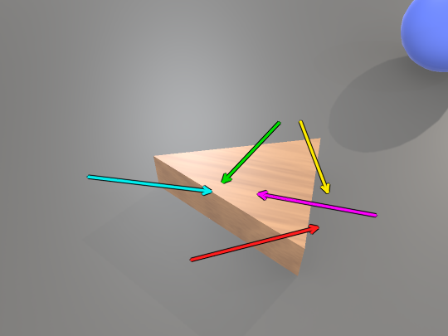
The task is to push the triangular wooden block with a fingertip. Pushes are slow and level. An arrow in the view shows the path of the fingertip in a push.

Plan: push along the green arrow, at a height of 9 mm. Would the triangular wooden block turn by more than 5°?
Yes
